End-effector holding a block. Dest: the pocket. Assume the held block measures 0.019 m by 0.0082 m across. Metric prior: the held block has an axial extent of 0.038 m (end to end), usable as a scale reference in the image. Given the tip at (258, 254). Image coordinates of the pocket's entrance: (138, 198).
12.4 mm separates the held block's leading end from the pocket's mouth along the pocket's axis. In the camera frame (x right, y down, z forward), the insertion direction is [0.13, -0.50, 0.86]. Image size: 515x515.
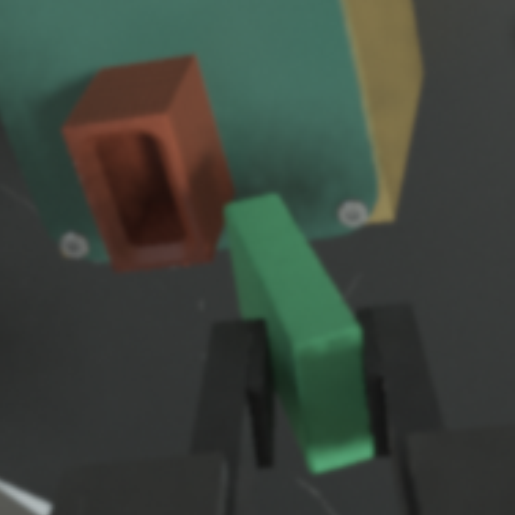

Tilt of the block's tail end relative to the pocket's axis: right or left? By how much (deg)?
right, 18.9 deg

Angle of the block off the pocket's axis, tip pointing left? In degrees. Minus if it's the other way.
18.9

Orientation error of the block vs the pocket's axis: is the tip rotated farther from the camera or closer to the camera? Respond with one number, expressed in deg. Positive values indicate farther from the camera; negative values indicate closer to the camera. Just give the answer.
15.1
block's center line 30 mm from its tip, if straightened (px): (221, 396)
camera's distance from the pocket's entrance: 17.3 cm

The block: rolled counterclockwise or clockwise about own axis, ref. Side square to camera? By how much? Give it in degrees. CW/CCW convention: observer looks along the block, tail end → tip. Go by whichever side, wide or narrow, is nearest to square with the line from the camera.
clockwise, 16.2 deg
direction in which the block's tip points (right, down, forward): [-0.27, -0.37, 0.89]
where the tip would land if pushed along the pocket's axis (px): (270, 208)
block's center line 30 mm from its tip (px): (316, 366)

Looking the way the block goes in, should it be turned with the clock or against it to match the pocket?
Against it
